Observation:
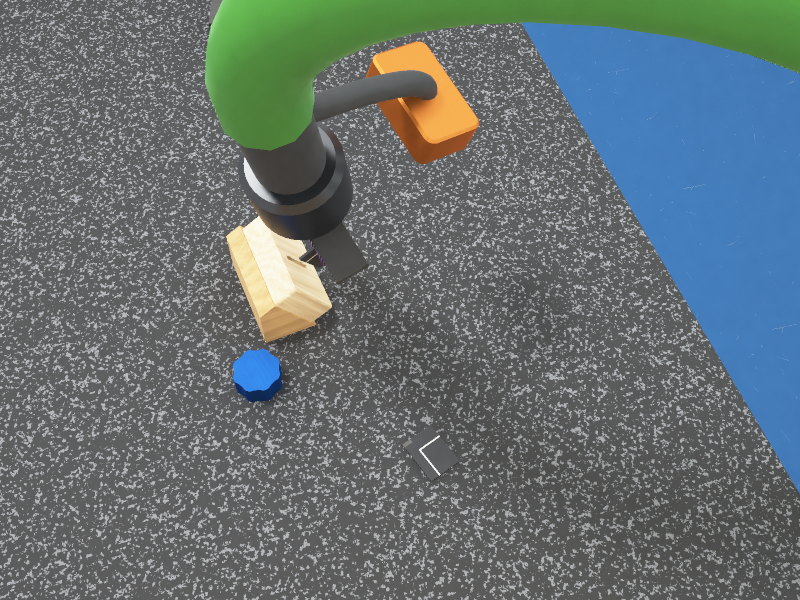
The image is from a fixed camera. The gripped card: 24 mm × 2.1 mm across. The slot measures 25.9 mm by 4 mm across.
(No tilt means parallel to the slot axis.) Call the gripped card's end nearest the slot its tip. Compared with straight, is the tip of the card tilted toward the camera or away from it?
The tip is tilted 4° away from the camera.

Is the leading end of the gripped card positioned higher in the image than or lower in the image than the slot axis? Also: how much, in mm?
lower, 5.7 mm

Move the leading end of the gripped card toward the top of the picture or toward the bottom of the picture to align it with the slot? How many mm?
up, 5.7 mm

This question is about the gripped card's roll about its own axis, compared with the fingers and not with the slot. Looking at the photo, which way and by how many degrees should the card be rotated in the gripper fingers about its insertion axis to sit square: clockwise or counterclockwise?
counterclockwise, 14°

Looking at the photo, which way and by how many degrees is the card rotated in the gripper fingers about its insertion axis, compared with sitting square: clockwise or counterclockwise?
clockwise, 14°

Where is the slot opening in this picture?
(297, 262)

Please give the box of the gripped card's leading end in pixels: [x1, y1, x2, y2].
[298, 257, 319, 268]

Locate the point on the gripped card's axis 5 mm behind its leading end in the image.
(314, 259)

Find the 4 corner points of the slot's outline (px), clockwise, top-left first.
(285, 254), (306, 265), (308, 269), (287, 258)

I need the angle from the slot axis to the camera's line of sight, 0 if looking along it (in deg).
71°

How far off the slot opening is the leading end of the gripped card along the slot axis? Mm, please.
7.3 mm

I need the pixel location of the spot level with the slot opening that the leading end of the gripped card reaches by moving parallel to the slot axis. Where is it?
(301, 269)
